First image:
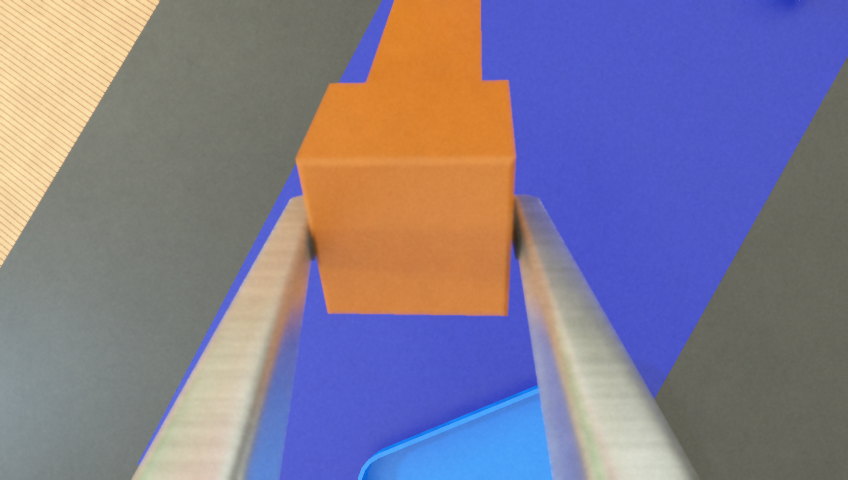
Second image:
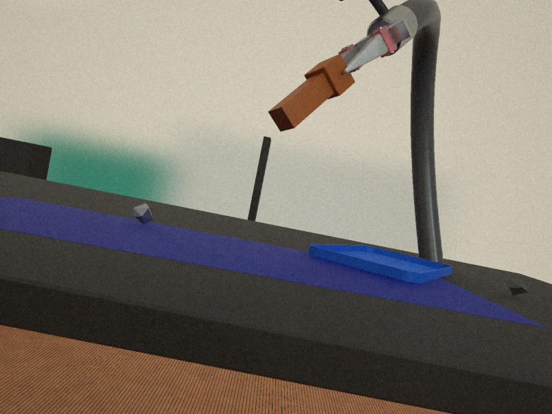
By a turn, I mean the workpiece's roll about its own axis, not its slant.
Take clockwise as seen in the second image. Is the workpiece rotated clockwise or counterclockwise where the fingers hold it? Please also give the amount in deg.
Clockwise, 3°
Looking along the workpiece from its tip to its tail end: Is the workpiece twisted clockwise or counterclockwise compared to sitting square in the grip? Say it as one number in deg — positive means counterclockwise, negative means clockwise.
-3
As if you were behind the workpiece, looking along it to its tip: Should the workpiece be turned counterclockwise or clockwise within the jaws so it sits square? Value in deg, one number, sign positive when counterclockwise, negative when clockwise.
-3
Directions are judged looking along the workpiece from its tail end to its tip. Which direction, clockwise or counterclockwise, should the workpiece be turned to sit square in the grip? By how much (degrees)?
Clockwise, 3°
